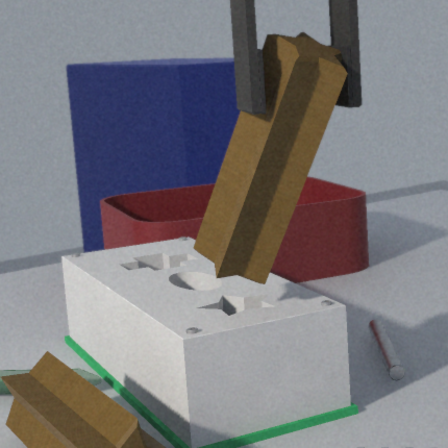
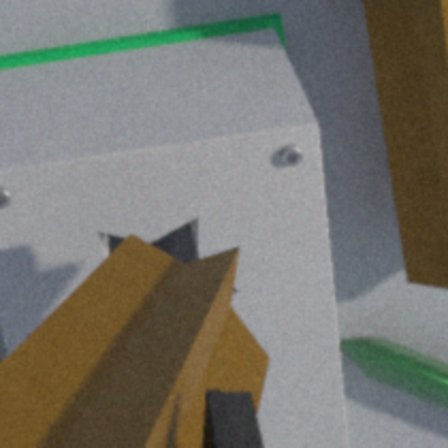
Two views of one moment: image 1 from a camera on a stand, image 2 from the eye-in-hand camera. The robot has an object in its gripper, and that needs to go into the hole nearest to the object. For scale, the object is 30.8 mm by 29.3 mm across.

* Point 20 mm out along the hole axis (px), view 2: (167, 355)
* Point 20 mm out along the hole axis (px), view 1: (235, 254)
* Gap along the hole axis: 18.1 mm
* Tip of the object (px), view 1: (233, 263)
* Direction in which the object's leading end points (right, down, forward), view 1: [-0.37, 0.83, 0.41]
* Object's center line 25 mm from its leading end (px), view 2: (157, 357)
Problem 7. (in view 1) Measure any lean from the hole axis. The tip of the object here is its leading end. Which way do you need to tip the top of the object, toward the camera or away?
away
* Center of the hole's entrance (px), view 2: (156, 281)
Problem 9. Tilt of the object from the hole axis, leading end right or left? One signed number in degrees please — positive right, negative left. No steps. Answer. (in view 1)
-20
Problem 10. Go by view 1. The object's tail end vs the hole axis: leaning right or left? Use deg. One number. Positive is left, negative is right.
-20
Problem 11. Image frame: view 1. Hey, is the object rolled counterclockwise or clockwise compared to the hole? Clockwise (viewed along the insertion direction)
Clockwise
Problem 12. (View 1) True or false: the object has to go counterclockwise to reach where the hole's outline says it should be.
True.
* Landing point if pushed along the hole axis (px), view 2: (171, 249)
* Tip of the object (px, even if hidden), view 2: (182, 313)
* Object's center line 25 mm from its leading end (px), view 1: (253, 209)
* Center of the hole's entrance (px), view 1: (238, 303)
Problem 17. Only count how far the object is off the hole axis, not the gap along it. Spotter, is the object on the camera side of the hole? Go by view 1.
Yes
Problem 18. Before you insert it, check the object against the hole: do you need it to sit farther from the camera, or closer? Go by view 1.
Farther
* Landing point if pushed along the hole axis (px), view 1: (236, 309)
